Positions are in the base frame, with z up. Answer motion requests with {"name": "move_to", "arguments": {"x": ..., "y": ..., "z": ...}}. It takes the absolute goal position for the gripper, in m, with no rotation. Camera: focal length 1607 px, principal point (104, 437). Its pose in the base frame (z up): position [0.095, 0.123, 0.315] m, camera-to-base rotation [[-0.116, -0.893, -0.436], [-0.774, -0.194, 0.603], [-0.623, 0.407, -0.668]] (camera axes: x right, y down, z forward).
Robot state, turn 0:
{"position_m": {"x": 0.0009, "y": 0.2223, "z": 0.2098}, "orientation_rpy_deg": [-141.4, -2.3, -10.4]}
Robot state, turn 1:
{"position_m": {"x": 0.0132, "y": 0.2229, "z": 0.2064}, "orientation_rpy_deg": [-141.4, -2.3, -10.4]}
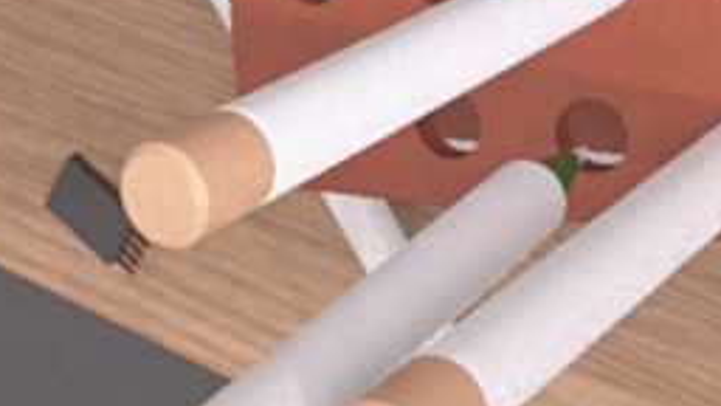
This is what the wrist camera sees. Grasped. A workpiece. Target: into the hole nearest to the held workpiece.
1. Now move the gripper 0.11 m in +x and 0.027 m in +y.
{"name": "move_to", "arguments": {"x": 0.1232, "y": 0.2499, "z": 0.2064}}
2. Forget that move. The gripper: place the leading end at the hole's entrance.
{"name": "move_to", "arguments": {"x": 0.0123, "y": 0.2262, "z": 0.1965}}
